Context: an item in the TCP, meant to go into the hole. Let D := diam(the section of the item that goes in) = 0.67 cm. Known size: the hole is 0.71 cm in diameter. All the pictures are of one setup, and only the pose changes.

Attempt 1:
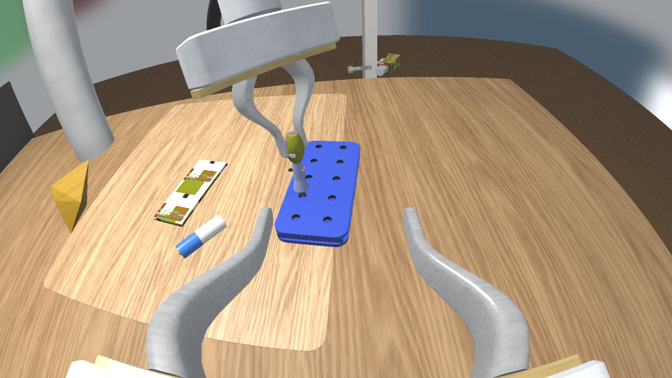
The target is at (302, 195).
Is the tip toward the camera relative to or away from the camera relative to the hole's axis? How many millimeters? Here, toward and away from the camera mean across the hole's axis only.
0.0 mm
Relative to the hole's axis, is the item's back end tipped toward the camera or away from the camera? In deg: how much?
0°
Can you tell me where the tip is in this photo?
(302, 194)
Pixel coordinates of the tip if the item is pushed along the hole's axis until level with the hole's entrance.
(302, 195)

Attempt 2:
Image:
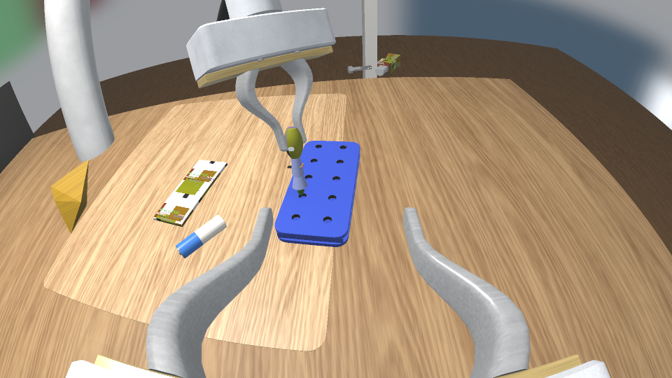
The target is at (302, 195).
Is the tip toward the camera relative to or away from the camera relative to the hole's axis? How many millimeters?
1.7 mm away
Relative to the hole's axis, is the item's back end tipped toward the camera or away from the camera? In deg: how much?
9° away
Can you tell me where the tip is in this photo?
(301, 194)
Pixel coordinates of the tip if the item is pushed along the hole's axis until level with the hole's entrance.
(301, 194)

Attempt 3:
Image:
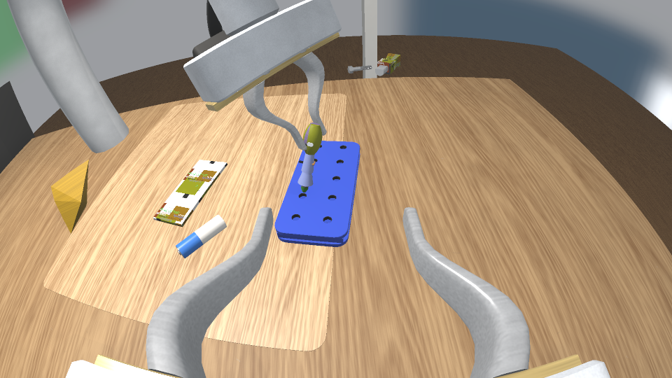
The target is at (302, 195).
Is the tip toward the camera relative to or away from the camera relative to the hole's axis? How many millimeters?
3.2 mm away
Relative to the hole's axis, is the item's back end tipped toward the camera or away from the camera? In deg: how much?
10° away
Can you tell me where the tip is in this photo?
(304, 191)
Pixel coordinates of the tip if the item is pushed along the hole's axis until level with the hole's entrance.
(304, 193)

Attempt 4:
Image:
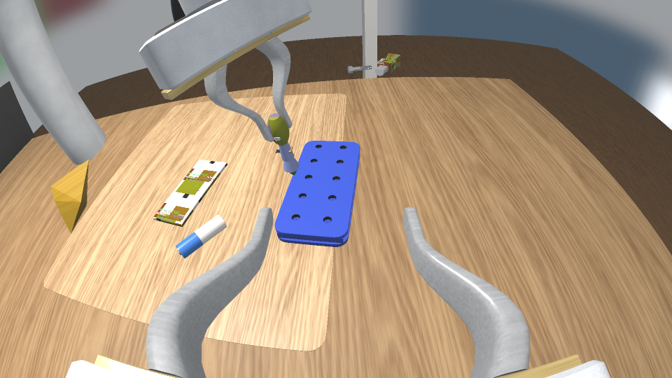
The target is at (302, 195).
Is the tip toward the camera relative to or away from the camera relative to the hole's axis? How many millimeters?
8.6 mm away
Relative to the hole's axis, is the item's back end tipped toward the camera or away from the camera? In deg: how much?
8° toward
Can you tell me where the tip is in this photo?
(294, 173)
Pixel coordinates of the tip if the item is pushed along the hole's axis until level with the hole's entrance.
(297, 190)

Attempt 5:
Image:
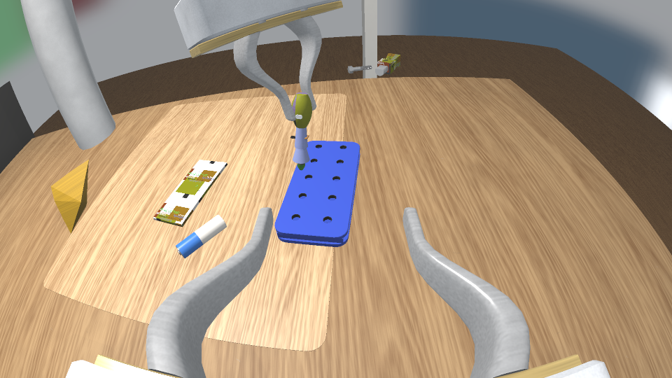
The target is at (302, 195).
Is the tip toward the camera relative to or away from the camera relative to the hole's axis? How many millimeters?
4.0 mm toward
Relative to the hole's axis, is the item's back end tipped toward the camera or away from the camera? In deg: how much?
6° away
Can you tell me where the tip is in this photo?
(301, 169)
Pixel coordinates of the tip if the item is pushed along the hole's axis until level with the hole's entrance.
(305, 198)

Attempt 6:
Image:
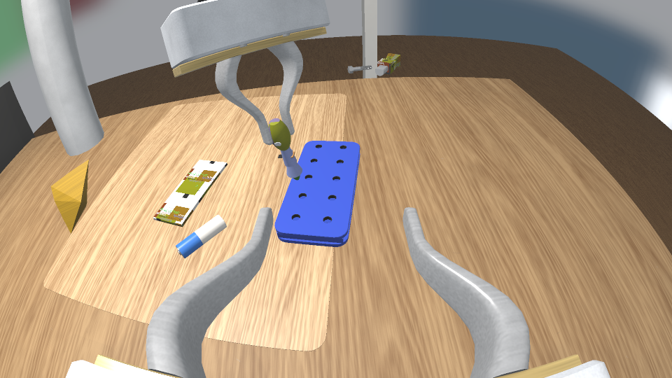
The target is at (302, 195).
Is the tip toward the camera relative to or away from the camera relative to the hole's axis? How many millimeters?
2.5 mm away
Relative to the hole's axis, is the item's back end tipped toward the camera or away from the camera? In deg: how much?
7° toward
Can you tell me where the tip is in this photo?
(297, 178)
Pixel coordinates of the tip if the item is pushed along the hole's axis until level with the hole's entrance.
(300, 194)

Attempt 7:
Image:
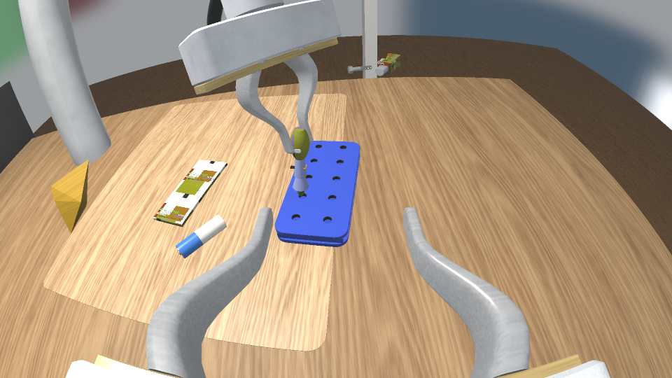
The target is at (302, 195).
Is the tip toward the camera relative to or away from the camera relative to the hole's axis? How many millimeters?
4.0 mm toward
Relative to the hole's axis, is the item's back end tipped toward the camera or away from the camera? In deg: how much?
4° away
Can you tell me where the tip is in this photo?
(301, 195)
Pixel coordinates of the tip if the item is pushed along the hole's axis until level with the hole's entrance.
(301, 199)

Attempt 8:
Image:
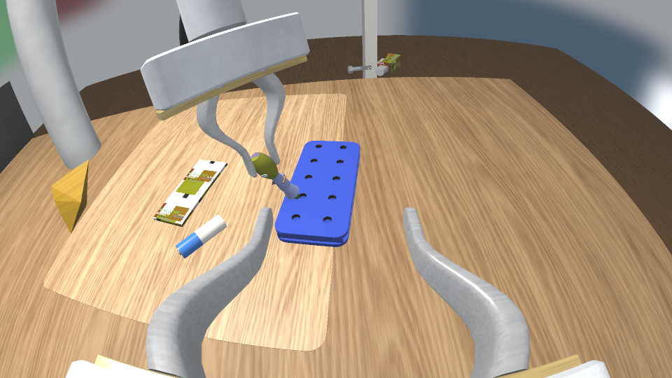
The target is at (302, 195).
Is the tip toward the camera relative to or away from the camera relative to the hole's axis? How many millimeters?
2.9 mm toward
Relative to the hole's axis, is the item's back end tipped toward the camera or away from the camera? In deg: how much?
10° toward
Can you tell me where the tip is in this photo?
(298, 197)
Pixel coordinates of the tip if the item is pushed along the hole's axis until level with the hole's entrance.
(298, 198)
